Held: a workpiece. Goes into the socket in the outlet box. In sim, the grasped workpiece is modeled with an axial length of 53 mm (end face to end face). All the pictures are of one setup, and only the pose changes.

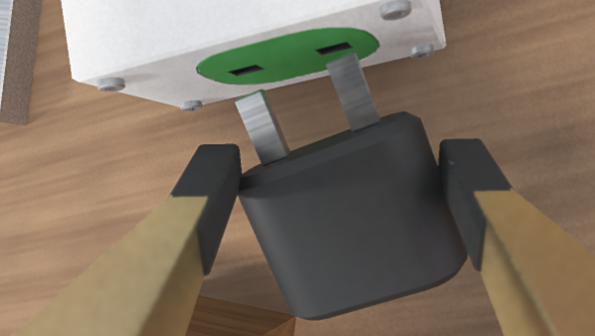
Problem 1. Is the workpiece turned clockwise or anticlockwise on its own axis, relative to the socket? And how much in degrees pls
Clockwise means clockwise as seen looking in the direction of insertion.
5 degrees clockwise
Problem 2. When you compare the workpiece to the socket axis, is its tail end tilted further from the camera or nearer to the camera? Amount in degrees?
14 degrees further
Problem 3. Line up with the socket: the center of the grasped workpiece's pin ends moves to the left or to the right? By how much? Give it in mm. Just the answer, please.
0.5 mm left
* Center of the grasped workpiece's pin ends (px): (293, 75)
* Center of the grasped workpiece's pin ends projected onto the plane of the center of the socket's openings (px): (289, 49)
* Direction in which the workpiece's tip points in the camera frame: [-0.37, -0.90, -0.22]

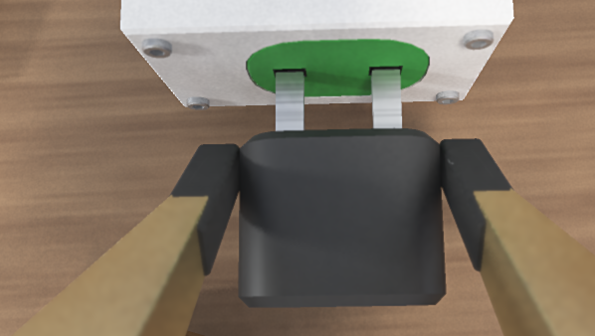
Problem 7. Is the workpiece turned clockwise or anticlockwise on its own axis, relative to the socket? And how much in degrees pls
0 degrees
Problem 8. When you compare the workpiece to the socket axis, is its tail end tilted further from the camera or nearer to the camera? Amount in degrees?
0 degrees
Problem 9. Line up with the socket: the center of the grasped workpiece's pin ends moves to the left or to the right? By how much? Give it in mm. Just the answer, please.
0.0 mm
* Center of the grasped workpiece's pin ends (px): (337, 72)
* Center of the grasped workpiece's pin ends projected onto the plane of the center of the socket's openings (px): (337, 72)
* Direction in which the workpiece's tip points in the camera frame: [-0.01, -0.99, 0.16]

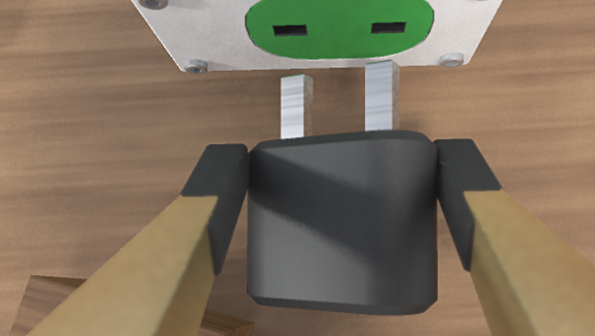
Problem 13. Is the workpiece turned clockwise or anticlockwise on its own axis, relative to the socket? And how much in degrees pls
28 degrees anticlockwise
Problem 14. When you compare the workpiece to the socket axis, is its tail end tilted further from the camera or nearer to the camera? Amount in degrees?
7 degrees further
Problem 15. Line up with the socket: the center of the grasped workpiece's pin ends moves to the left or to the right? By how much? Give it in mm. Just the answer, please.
0.5 mm right
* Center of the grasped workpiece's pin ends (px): (337, 69)
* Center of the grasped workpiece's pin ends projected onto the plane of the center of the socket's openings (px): (337, 34)
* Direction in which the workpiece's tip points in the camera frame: [0.00, -1.00, 0.04]

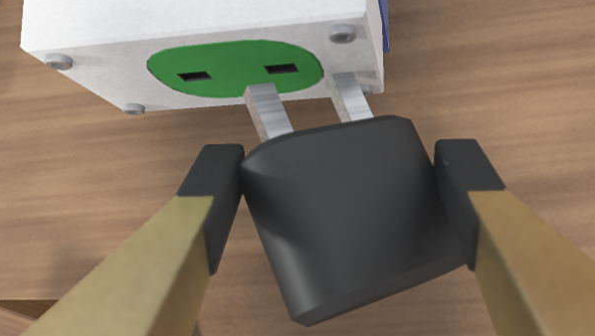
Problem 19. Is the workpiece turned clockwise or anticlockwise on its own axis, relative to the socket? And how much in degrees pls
37 degrees clockwise
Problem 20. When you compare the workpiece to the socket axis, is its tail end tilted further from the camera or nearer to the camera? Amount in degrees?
7 degrees nearer
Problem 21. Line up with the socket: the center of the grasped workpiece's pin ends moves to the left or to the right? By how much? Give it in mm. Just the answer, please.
14.7 mm left
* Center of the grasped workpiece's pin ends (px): (299, 81)
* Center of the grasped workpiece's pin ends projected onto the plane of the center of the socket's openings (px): (299, 63)
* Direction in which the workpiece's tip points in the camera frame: [-0.37, -0.90, 0.23]

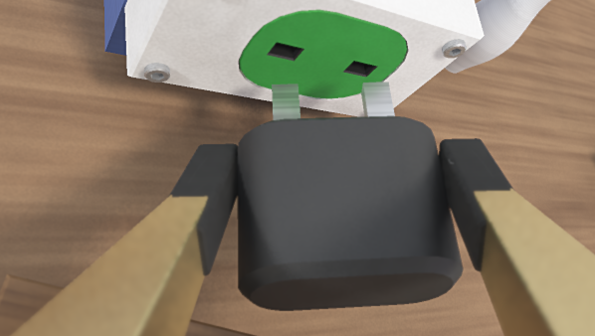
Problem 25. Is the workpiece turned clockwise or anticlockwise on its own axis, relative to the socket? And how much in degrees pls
27 degrees anticlockwise
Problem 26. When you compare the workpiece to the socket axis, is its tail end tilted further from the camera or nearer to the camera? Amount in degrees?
10 degrees nearer
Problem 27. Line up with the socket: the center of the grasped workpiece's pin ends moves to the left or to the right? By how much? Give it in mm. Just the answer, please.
0.2 mm left
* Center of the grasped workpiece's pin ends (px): (330, 87)
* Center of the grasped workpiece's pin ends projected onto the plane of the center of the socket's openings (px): (325, 60)
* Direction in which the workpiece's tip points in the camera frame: [-0.08, -0.87, 0.49]

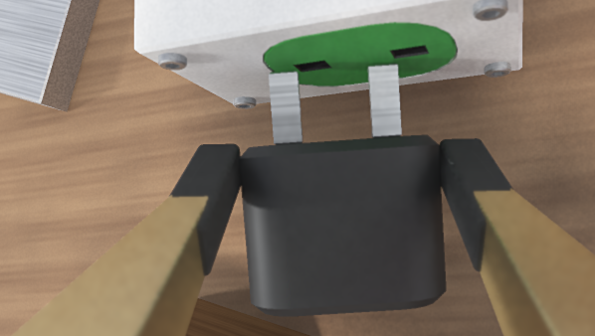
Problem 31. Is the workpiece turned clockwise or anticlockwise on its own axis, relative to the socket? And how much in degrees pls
17 degrees clockwise
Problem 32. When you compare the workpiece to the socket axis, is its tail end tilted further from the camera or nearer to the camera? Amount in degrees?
11 degrees further
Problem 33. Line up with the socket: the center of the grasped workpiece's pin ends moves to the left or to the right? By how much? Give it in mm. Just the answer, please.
6.0 mm right
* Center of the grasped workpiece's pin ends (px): (332, 68)
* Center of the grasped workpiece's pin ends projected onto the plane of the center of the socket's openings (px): (332, 62)
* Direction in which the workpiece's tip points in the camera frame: [-0.07, -0.99, -0.09]
